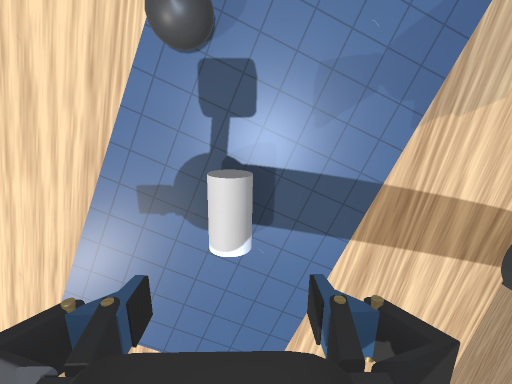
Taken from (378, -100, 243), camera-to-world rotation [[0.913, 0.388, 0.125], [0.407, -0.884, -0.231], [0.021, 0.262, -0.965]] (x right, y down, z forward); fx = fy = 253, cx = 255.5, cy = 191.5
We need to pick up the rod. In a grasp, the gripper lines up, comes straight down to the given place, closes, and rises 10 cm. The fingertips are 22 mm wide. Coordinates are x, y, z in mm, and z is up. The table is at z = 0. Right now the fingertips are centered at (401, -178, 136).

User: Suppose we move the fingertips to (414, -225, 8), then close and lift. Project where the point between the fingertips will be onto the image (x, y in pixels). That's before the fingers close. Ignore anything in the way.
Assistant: (234, 253)

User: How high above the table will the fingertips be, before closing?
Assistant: 8 mm

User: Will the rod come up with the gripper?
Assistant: No.
